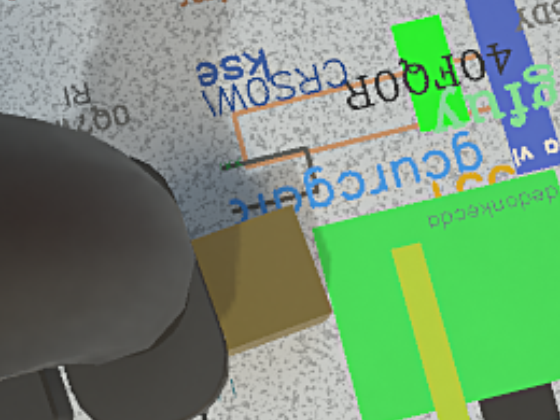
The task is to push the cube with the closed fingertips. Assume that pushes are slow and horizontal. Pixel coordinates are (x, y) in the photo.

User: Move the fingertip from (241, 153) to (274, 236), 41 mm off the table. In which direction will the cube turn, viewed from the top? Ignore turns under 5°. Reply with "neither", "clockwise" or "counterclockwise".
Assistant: clockwise
